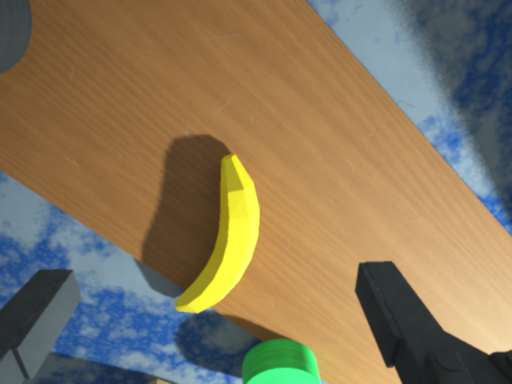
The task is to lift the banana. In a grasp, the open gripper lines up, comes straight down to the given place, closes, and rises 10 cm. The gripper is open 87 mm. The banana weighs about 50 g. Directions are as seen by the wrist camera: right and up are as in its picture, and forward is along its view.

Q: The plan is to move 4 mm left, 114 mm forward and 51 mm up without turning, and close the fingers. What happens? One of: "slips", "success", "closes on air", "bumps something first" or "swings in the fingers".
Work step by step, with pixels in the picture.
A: Open fingertips: [164, 156] and [298, 154]
Their height above the table: 7 mm
Way in: clear.
The fingers overlap it by 4 mm from their tips.
They meet a corner or a slope.
That's too steep for friction to hold.
Answer: slips
